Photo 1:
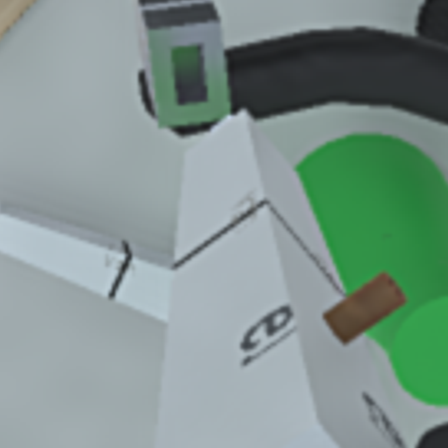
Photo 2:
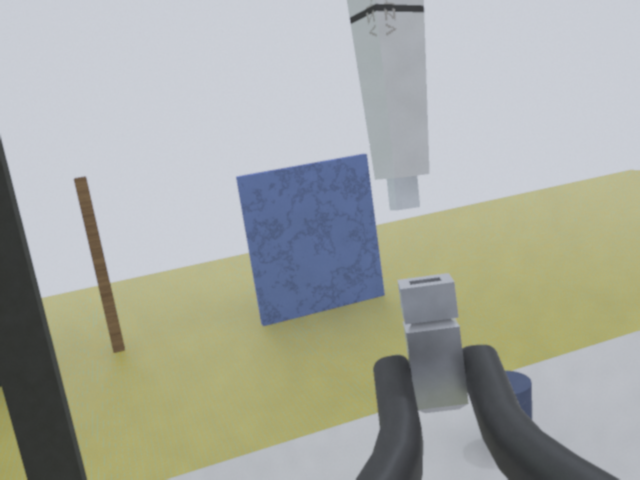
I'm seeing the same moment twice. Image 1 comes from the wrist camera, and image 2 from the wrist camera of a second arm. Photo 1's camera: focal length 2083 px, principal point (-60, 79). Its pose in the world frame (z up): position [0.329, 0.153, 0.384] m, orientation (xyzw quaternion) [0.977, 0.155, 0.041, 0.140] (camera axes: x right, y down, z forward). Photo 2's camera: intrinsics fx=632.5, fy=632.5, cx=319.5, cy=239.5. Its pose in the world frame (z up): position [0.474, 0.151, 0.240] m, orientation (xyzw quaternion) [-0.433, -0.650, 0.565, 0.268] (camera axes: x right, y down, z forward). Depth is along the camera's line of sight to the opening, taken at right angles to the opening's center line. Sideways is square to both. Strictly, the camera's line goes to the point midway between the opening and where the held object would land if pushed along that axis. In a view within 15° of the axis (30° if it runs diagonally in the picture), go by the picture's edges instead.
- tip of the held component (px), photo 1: (237, 142)
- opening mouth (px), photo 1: (189, 74)
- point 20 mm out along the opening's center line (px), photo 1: (213, 149)
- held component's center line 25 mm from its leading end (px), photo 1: (255, 248)
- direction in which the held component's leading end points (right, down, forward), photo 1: [0.09, -0.28, 0.96]
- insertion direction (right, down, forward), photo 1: [0.02, -0.30, 0.95]
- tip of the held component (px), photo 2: (405, 208)
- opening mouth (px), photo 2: (425, 280)
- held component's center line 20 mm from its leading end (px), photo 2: (393, 89)
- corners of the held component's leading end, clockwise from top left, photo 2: (389, 210), (412, 207), (420, 207), (397, 210)
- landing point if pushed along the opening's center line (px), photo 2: (414, 285)
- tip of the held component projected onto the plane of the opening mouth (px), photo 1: (219, 92)
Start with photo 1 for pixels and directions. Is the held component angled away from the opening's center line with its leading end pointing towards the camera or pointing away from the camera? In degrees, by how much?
3° away
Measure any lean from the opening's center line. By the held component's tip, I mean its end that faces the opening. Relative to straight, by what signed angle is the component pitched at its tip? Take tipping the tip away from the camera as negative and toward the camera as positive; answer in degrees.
-3°
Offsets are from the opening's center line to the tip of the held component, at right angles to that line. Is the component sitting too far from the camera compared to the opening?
Yes
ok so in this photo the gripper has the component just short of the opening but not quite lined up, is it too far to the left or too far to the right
too far to the right
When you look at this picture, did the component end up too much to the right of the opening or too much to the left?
right
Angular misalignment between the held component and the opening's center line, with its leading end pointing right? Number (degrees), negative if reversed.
3
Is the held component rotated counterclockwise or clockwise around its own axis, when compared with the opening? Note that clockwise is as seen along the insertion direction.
counterclockwise
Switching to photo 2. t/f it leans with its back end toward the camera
false
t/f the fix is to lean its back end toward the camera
true
